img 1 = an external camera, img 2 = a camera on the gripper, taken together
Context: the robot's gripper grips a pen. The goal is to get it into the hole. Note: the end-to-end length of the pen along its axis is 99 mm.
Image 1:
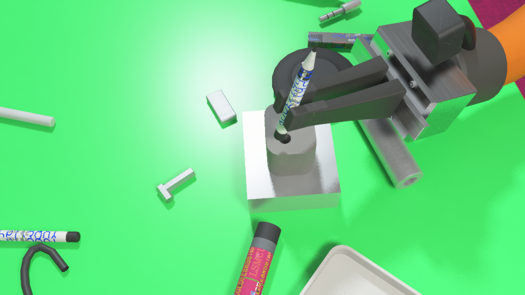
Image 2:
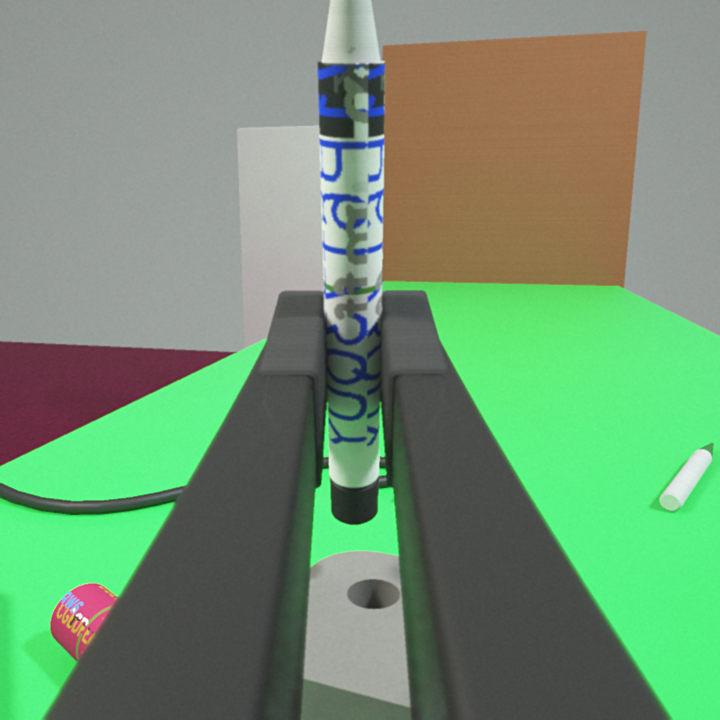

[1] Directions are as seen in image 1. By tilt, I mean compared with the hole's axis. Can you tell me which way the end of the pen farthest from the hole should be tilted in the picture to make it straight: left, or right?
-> Left
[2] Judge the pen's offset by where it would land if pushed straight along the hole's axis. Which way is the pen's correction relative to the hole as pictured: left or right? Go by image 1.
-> Right
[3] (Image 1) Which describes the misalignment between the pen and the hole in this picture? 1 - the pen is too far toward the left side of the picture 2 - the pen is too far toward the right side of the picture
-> 1
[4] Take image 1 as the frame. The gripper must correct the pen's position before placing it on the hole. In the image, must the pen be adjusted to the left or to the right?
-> To the right
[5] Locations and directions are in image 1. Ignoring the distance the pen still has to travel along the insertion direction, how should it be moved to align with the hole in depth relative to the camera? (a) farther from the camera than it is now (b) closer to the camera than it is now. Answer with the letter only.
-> a
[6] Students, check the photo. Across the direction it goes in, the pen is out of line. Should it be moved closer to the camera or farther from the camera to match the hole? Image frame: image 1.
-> Farther
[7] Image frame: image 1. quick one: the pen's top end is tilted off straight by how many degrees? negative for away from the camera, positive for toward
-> -7°
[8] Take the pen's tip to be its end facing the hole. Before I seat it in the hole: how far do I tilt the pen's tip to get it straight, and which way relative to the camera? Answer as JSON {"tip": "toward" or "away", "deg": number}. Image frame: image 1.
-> {"tip": "away", "deg": 7}
